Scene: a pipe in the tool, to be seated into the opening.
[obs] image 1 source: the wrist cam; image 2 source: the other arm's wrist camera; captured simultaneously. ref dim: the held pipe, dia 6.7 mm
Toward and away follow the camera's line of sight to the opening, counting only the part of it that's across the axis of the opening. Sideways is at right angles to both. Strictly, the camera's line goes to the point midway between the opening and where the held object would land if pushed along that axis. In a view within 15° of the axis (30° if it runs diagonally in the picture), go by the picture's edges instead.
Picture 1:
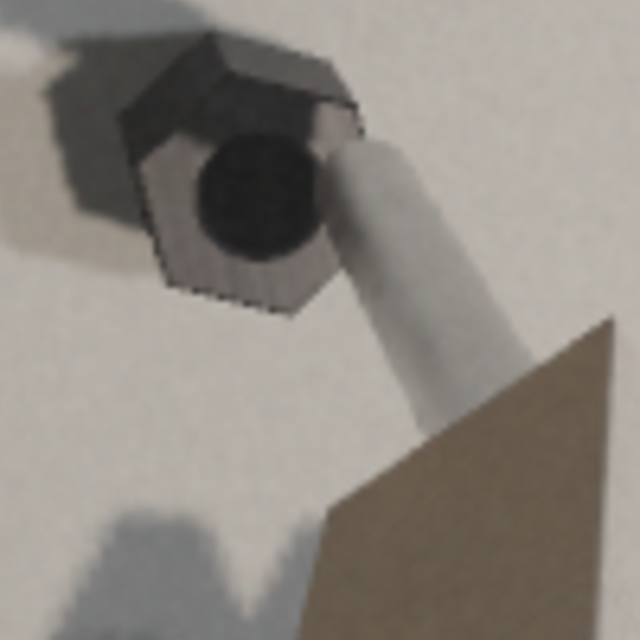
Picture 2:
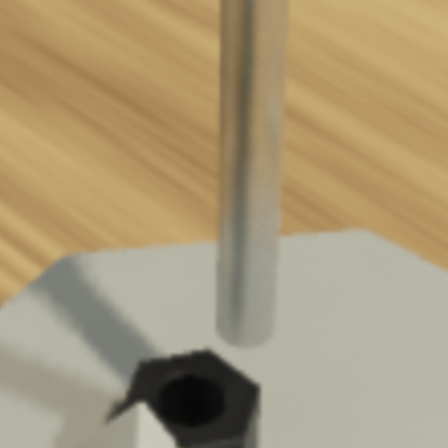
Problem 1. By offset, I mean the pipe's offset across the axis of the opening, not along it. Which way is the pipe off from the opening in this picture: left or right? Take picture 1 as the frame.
right
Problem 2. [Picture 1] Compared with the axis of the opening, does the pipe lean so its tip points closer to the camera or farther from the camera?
farther
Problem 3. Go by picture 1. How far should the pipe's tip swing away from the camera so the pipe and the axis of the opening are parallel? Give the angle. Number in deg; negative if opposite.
-3
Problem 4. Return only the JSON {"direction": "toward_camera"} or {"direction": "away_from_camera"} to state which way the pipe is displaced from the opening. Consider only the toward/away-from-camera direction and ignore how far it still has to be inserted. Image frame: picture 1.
{"direction": "toward_camera"}
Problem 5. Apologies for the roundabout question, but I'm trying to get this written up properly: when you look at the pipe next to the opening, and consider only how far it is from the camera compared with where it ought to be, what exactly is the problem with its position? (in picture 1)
It's too close to the camera
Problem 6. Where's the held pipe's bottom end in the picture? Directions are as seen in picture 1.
(365, 190)
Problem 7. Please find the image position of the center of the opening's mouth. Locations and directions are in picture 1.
(261, 196)
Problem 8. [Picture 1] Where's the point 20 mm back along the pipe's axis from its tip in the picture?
(408, 268)
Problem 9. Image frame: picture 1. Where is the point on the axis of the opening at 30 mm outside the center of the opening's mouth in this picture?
(326, 335)
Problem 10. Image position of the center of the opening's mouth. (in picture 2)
(190, 398)
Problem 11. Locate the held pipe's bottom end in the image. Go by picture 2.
(245, 327)
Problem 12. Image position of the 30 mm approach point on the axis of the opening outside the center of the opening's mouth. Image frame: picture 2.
(192, 207)
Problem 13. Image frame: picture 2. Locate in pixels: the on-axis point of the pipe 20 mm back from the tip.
(249, 187)
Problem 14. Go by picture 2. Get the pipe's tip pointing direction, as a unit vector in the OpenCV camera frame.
[0.02, 0.73, 0.68]
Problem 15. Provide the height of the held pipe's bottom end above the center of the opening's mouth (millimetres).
11
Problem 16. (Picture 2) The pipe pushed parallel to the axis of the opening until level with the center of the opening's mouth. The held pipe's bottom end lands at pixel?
(242, 394)
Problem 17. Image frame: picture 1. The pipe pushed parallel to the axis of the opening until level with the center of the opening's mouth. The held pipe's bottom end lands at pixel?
(339, 144)
